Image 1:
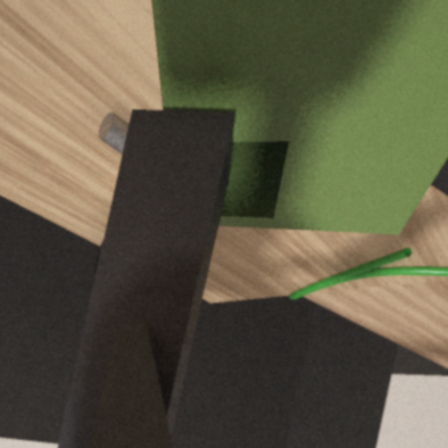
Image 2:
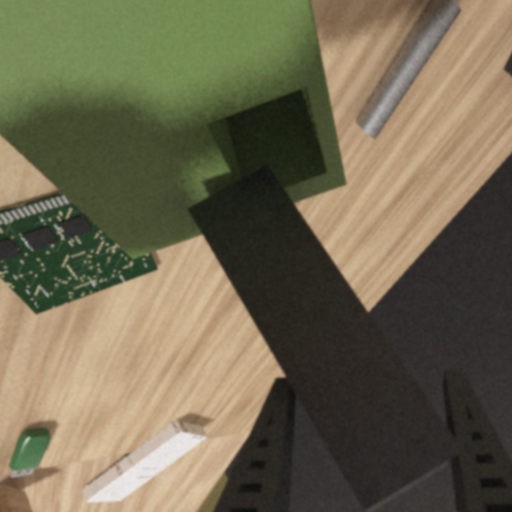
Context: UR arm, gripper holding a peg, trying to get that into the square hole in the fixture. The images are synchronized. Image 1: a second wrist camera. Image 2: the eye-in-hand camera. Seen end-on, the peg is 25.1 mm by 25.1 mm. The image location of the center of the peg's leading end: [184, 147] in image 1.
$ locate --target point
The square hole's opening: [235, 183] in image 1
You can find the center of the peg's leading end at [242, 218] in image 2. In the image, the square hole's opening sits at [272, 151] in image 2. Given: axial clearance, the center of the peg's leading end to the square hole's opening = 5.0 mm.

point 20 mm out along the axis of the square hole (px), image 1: [222, 237]
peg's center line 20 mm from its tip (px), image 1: [168, 220]
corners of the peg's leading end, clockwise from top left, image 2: [187, 208], [267, 164], [287, 226], [221, 263]
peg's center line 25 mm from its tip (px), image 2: [281, 279]
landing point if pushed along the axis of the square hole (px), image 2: [239, 205]
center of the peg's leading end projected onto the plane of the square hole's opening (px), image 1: [188, 134]
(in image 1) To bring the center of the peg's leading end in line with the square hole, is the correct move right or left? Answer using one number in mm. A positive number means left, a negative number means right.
-16
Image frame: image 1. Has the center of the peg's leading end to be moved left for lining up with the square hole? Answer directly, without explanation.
no
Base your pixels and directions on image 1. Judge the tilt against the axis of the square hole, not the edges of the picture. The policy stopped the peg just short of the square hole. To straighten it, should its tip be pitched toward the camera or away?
Its tip should be pitched away from the camera.
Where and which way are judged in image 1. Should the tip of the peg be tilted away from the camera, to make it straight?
Yes
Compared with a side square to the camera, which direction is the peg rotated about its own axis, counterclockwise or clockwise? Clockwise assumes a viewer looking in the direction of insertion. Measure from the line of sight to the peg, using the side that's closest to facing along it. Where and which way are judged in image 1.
counterclockwise
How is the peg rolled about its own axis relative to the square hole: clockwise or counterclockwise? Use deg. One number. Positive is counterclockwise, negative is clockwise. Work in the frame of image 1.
-3
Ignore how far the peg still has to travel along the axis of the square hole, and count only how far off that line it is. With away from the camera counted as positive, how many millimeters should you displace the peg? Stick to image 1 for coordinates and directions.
12 mm
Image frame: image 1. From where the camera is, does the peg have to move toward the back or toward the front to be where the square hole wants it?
back
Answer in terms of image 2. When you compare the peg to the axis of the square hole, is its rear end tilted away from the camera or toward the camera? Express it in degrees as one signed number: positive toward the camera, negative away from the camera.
1
